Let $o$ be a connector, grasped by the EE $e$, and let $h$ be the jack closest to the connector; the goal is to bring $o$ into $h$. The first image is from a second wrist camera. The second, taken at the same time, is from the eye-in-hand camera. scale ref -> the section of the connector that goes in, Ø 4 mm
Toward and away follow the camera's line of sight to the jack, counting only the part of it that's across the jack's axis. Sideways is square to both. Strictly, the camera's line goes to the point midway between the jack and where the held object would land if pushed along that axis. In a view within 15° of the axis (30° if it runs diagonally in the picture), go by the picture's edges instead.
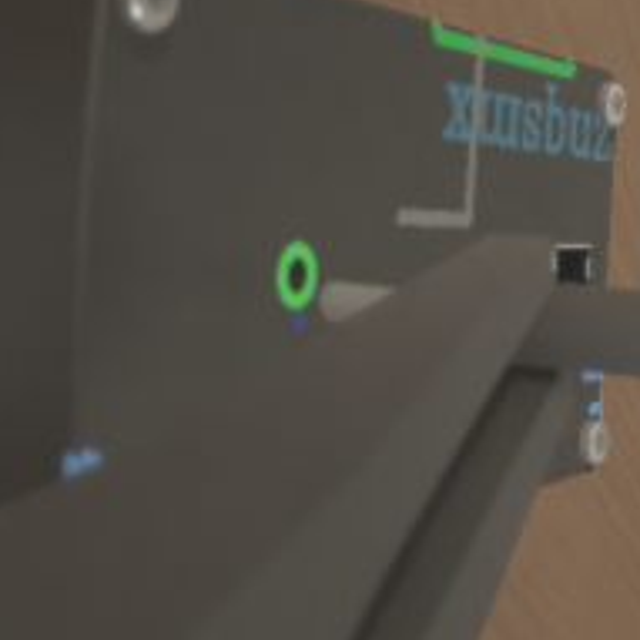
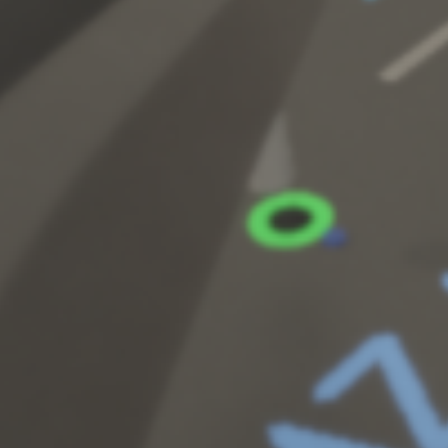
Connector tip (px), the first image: [327, 300]
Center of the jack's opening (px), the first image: [297, 275]
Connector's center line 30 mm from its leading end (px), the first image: [577, 327]
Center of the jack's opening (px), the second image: [290, 219]
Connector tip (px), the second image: [271, 184]
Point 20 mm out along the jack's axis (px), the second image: [254, 14]
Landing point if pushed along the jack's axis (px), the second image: [283, 248]
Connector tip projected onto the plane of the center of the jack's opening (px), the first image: [279, 295]
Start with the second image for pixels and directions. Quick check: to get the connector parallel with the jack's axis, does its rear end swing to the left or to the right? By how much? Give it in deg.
0°
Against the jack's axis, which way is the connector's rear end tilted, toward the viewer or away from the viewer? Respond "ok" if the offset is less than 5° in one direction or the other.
ok
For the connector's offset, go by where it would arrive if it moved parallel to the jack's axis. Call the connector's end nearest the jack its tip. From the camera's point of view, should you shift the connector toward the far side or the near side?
The far side
